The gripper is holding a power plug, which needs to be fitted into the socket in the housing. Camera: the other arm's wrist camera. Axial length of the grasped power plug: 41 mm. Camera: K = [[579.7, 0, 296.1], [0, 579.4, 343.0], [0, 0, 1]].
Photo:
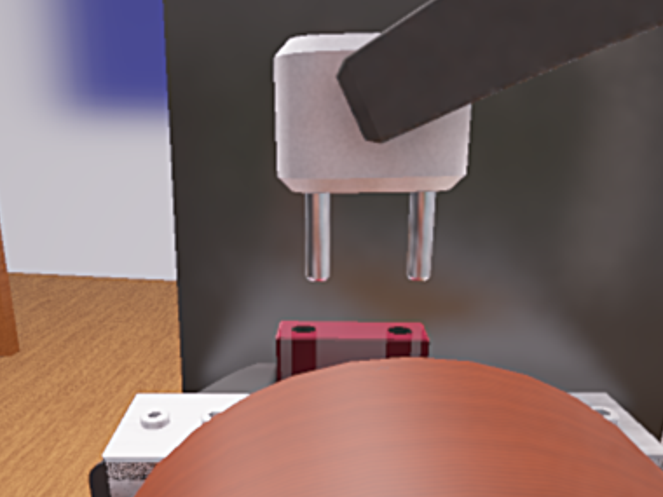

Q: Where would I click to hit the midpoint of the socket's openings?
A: (351, 329)
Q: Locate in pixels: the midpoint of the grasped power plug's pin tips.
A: (367, 278)
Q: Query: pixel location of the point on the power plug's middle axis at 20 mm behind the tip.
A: (370, 168)
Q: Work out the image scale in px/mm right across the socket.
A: 5.0
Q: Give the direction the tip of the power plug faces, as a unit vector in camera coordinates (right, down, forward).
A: [0.02, 0.94, 0.34]
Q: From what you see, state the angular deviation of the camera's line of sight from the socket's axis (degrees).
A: 70°
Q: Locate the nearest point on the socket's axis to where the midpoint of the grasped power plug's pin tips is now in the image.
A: (353, 277)
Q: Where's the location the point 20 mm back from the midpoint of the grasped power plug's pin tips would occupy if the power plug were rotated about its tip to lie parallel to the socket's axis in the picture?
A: (372, 169)
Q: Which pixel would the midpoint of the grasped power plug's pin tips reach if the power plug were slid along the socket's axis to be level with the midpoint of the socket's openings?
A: (365, 331)
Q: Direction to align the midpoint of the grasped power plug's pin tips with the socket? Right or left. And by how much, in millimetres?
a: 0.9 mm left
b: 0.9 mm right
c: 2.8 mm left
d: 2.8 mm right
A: c
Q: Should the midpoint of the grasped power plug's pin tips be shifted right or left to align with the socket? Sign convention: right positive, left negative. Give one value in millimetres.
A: -2.8
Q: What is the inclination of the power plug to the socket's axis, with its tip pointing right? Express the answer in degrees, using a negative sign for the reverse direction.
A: 1
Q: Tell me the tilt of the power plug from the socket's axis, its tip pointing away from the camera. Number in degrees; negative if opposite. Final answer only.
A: -1
